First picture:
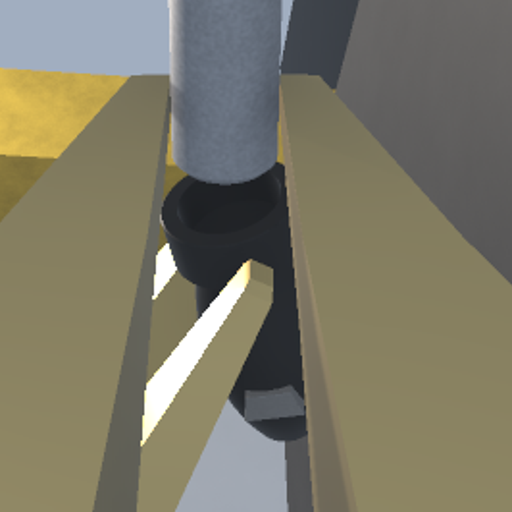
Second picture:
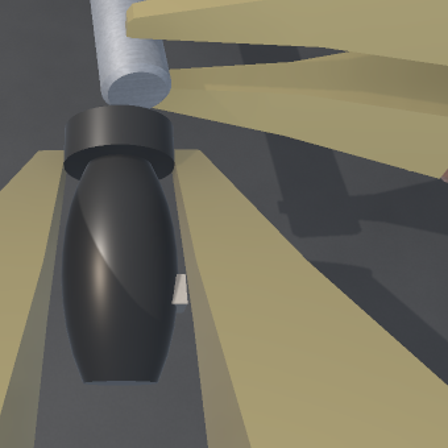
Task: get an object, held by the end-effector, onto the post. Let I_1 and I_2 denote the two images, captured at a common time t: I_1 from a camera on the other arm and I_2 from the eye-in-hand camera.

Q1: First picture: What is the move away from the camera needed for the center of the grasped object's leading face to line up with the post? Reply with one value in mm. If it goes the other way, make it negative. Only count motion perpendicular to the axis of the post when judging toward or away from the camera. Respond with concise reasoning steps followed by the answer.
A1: The first picture: leading end at (228, 198), post at (224, 161)
The second picture: leading end at (118, 129), post at (137, 92)
Let g be the gap along the axis, d the offset away from the first picture's camera, and s the offset to the right in the first picture
s ≈ 0.8 mm
In the first picture it looks 6.6 mm out along the axis: 0.87 g - 0.49 d = 6.6
In the second picture it looks -5.8 mm across the axis (right is positive): -0.98 d - 0.18 s = -5.8
Solving: g = 10.8 mm, d = 5.8 mm
Final answer: -5.8
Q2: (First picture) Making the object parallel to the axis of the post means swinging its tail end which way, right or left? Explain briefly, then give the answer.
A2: Leading end at (228, 198)
50 mm back along its center line: (282, 390)
If it were straight, that would be at (227, 411)
The difference has a component of 55.5 px right
At about 4.89 px/mm, that's 55.5 / 4.89 = 11.3 mm
Its tail end leans asin(11.3 / 50) = 13° that way, so its leading end points left
Final answer: left
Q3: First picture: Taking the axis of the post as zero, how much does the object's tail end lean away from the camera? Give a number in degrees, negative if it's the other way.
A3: 5
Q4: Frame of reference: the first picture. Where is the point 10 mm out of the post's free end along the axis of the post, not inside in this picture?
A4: (224, 211)
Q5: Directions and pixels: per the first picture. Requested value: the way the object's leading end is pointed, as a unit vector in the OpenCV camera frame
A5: [-0.22, -0.87, -0.45]
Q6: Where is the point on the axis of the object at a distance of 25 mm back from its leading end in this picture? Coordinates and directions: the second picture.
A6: (119, 230)
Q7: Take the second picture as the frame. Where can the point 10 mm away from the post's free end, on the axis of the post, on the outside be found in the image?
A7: (142, 123)
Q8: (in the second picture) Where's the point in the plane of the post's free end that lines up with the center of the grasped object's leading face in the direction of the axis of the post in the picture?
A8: (114, 95)
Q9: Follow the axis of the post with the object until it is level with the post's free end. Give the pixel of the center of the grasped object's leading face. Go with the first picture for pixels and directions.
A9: (229, 145)
